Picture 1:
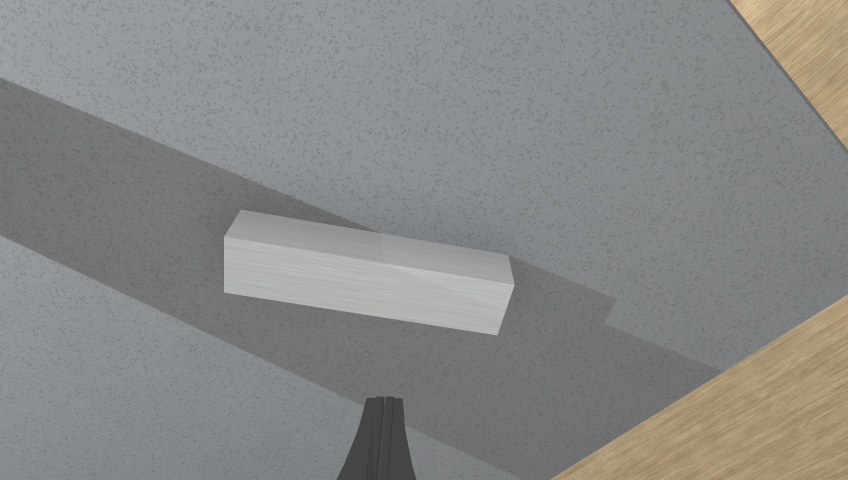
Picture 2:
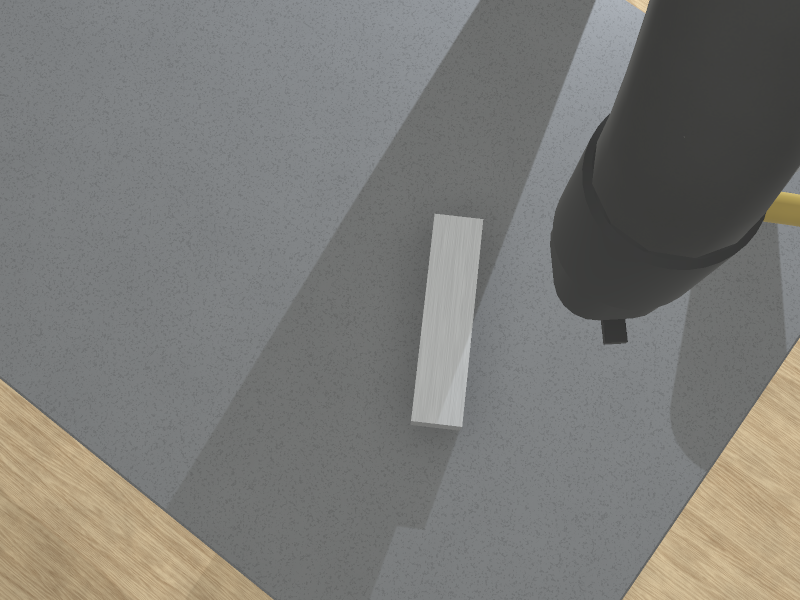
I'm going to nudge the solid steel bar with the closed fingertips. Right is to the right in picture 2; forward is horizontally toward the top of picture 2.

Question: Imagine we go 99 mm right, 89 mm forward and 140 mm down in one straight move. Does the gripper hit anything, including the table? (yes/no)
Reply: no
